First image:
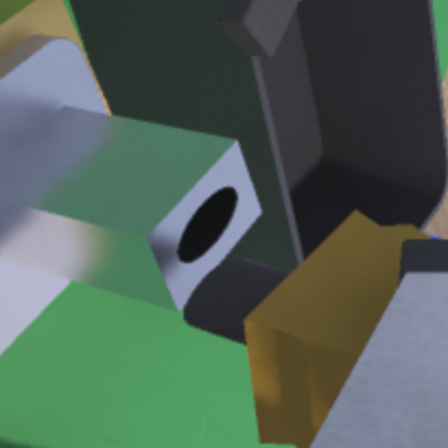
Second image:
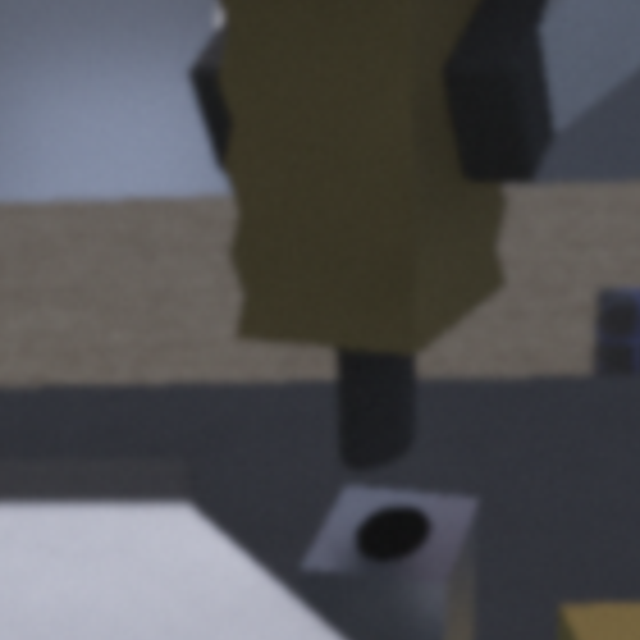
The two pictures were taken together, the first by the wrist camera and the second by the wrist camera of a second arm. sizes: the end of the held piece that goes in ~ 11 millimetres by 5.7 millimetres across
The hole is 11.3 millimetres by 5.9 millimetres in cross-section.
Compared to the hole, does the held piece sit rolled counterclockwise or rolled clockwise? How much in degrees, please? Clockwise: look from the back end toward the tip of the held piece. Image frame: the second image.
Clockwise, 11°

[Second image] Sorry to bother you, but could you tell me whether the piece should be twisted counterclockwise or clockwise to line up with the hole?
Counterclockwise

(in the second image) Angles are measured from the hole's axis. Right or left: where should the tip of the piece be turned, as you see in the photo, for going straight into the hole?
left

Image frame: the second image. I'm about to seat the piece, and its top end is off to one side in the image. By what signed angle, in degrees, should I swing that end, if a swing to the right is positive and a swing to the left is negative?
2°

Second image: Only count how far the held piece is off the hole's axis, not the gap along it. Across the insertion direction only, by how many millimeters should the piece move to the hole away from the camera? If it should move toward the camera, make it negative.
-7 mm

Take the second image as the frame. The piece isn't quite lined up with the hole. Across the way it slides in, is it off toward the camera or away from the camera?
away

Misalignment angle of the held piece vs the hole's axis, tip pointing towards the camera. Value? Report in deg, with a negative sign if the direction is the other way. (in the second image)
1
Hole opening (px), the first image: [208, 224]
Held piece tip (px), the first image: [213, 289]
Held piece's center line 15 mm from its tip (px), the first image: [329, 327]
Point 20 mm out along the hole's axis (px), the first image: [357, 260]
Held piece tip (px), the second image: [378, 449]
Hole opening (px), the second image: [392, 532]
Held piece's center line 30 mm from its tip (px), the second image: [368, 102]
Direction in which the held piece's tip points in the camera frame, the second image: [0.09, 0.92, 0.38]
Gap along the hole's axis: 5 mm
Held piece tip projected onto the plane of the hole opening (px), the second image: [377, 497]
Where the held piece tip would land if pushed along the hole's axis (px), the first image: [180, 280]

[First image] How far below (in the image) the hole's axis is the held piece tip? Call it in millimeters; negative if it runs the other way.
7

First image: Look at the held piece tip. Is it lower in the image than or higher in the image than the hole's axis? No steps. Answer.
Lower
